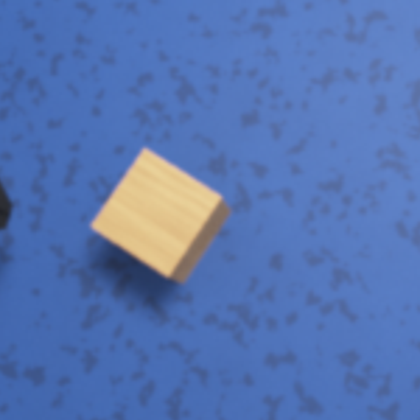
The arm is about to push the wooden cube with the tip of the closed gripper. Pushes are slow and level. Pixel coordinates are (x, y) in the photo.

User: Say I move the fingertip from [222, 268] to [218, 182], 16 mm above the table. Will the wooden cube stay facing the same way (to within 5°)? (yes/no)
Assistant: no
